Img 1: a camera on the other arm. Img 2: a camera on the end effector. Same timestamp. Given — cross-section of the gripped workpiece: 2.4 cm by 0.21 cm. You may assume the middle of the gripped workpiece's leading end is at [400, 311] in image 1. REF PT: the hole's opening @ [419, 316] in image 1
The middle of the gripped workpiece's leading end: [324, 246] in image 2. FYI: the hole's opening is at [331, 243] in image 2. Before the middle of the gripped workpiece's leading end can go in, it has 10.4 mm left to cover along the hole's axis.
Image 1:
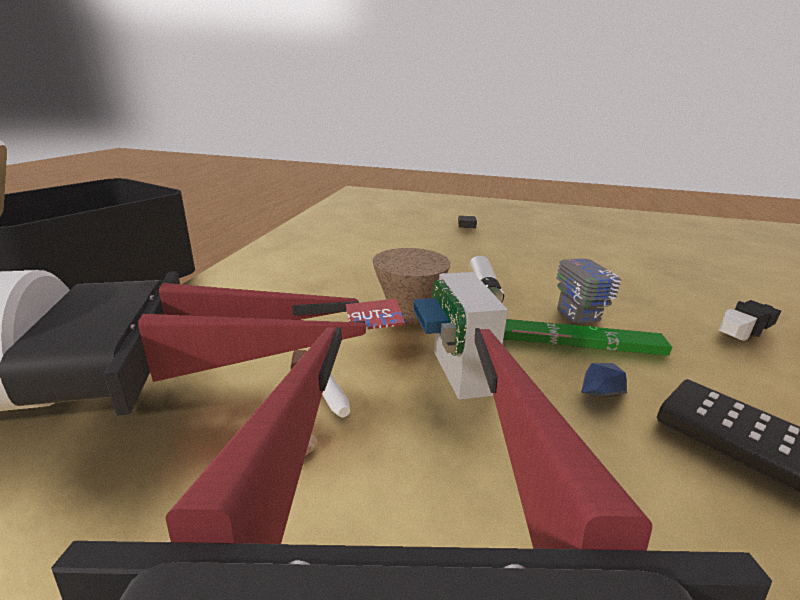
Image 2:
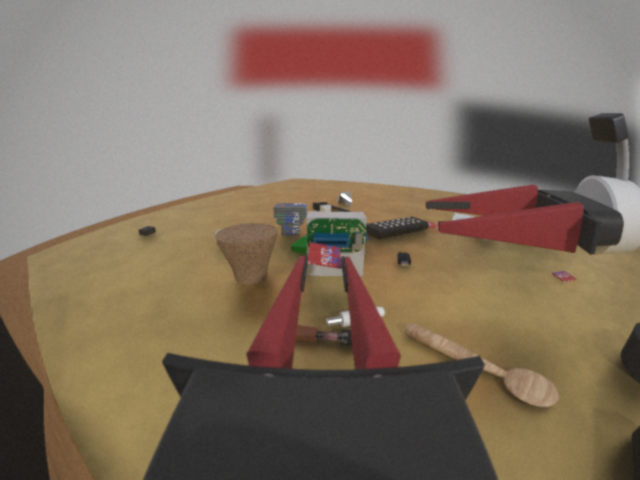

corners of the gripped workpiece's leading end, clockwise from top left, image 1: [396, 298], [405, 322], [404, 324], [396, 301]
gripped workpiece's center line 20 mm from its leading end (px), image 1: [368, 315]
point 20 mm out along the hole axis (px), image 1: [386, 318]
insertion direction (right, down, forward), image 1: [0.98, -0.06, 0.20]
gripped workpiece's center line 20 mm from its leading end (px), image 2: [324, 257]
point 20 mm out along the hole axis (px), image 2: [331, 252]
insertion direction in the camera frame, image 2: [0.02, -0.34, 0.94]
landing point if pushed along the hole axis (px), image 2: [324, 241]
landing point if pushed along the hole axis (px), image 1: [417, 310]
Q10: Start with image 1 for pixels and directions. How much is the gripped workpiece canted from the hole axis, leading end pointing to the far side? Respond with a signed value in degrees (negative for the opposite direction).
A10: -1
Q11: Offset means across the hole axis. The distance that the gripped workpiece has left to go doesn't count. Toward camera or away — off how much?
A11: 4.3 mm away from the camera.
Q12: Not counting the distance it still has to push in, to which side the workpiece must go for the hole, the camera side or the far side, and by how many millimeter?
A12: To the camera side, 4.3 mm.
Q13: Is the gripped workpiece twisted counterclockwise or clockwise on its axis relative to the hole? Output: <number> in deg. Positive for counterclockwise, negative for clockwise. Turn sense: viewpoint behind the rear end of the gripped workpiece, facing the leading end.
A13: -10
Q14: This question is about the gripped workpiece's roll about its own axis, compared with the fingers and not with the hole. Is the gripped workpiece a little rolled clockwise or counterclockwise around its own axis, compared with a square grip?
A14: clockwise
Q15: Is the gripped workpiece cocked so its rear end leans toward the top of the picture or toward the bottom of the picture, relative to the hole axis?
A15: down
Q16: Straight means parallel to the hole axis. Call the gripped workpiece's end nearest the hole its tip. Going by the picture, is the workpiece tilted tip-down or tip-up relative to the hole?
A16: tip-up
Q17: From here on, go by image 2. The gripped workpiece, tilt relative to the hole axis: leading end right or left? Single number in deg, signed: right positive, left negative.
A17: 0
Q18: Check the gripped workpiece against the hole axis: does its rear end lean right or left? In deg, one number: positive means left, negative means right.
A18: 0
